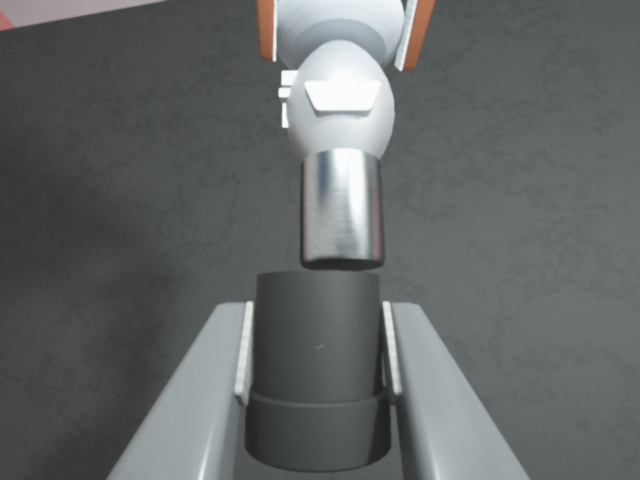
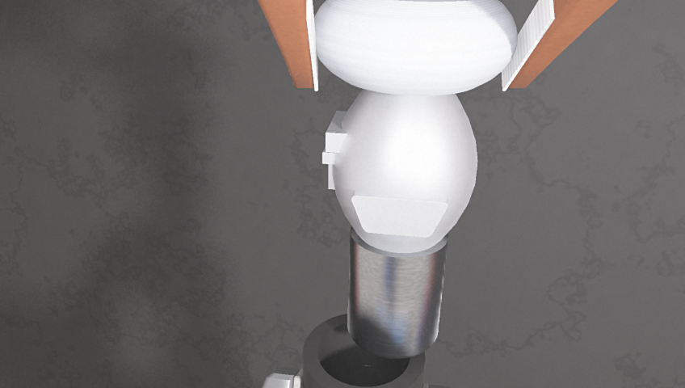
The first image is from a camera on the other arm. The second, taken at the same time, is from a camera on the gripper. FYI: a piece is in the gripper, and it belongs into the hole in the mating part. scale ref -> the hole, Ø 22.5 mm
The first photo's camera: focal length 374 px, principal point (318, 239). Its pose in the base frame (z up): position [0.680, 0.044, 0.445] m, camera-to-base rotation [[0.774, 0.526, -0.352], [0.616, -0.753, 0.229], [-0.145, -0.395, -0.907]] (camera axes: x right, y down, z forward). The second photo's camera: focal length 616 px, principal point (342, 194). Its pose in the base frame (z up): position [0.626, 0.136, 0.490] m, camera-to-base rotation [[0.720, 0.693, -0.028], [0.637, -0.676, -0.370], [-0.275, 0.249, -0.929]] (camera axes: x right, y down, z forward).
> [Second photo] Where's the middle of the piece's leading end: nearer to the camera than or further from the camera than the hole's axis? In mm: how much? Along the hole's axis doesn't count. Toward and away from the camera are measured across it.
5 mm further
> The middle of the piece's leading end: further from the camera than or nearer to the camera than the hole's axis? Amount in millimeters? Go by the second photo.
5 mm further
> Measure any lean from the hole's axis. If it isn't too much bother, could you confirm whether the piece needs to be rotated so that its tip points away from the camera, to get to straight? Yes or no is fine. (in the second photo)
Yes
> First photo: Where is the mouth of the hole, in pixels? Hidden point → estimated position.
(318, 276)
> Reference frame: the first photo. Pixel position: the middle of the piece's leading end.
(342, 265)
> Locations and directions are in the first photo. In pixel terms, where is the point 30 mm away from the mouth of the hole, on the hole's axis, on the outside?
(318, 160)
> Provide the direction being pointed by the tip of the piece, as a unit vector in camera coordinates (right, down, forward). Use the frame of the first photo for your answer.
[0.01, 0.97, -0.24]
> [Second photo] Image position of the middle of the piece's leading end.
(392, 329)
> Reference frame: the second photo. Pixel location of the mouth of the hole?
(363, 352)
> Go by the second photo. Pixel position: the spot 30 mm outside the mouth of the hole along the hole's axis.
(368, 248)
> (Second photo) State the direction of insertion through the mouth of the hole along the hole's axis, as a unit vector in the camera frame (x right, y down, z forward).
[-0.02, 0.88, 0.48]
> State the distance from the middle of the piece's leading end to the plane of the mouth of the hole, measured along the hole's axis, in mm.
3
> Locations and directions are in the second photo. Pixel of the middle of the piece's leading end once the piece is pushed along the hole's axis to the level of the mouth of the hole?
(391, 339)
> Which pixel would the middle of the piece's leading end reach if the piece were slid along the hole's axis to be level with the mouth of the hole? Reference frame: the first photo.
(342, 278)
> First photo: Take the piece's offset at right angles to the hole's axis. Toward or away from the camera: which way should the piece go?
Toward the camera
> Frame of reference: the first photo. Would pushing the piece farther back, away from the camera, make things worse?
Yes
